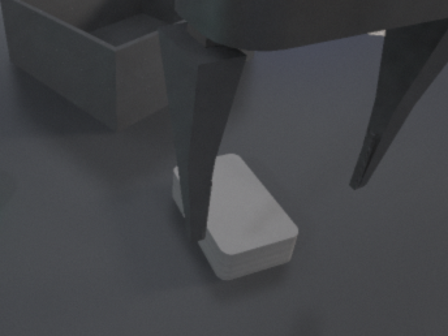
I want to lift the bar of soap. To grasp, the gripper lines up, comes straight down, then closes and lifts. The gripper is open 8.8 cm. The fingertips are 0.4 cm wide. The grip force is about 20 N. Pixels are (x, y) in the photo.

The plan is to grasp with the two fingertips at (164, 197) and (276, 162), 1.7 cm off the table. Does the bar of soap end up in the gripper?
Yes.
